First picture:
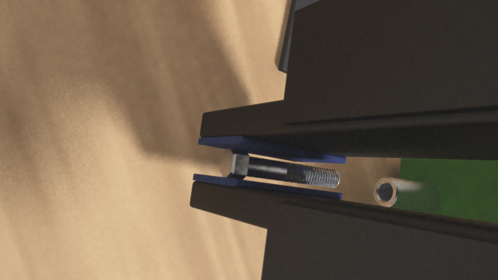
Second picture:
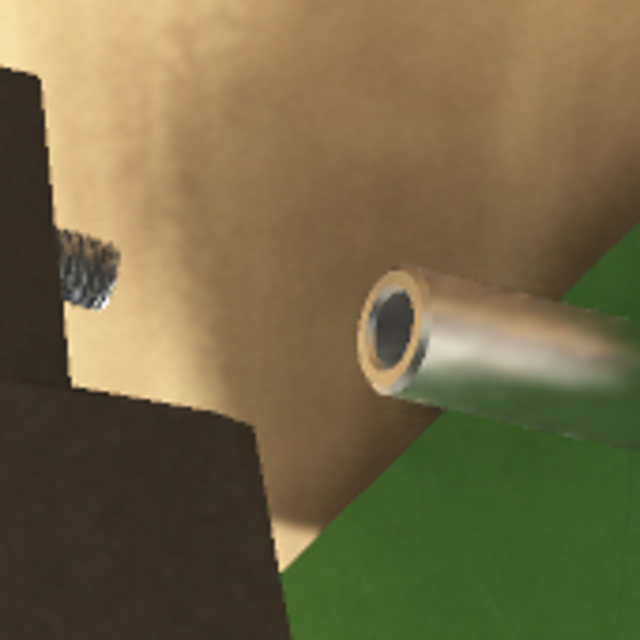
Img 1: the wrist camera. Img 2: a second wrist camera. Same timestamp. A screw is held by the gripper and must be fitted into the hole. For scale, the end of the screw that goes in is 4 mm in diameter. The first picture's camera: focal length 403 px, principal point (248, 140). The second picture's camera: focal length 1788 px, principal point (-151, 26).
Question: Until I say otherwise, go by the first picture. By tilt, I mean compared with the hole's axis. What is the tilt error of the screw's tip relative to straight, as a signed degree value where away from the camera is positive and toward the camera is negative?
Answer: -5°
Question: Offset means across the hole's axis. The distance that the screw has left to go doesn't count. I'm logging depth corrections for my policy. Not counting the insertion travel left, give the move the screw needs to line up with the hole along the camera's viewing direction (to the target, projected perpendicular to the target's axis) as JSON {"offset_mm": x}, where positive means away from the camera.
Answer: {"offset_mm": 2.1}
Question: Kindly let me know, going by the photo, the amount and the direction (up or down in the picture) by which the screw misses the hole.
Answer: Up, 1.2 mm
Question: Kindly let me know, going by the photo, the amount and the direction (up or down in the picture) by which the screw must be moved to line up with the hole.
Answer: Down, 1.2 mm
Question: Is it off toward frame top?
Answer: Yes
